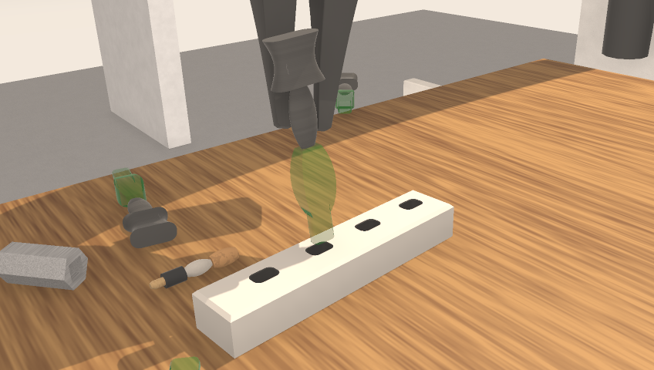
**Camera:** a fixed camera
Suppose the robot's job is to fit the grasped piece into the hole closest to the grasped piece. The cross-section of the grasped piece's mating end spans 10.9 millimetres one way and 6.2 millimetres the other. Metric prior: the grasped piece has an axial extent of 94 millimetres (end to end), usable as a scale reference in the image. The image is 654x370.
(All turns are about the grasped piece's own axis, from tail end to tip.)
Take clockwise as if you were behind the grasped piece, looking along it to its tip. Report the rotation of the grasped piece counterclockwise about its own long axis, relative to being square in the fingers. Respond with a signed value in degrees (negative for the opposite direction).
13
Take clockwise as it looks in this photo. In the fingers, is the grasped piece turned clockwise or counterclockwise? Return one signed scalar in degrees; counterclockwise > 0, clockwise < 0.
13
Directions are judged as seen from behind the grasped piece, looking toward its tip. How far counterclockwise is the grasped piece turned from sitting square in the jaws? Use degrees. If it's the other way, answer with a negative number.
13
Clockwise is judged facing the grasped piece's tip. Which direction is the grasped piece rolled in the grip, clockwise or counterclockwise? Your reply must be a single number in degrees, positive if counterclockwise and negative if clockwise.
-13
